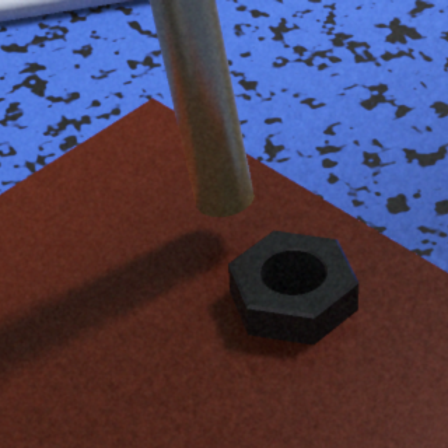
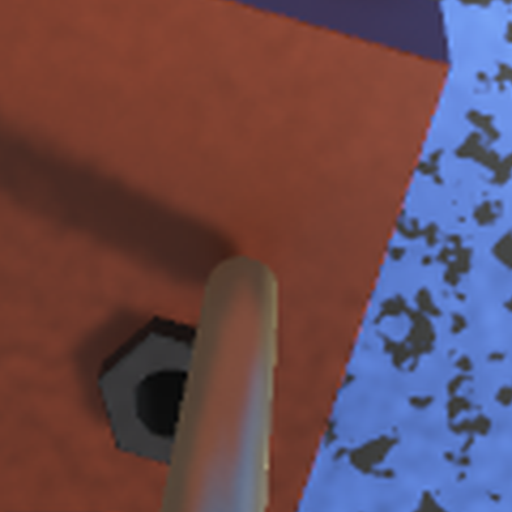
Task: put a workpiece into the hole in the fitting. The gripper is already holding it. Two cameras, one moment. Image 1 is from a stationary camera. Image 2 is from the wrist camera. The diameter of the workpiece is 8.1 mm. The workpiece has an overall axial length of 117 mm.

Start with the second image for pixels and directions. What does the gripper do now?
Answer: Swing the workpiece's rear end 9° away from the camera, pivoting on its tip. Shift the workpiece 5.9 mm left and 15.5 mm away from the camera. Then push it straight in.
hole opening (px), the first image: [293, 271]
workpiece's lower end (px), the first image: [224, 199]
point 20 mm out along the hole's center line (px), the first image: [291, 152]
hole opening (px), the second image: [171, 404]
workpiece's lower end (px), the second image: [241, 292]
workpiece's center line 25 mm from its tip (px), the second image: [233, 355]
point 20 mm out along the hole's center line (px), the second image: [155, 490]
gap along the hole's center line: 0.8 mm
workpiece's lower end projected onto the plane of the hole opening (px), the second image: [242, 289]
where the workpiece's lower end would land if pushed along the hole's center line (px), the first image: [224, 203]
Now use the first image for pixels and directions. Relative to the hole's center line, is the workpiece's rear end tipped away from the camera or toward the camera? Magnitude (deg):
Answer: 5° away
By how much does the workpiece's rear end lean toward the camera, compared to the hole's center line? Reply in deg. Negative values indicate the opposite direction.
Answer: -5
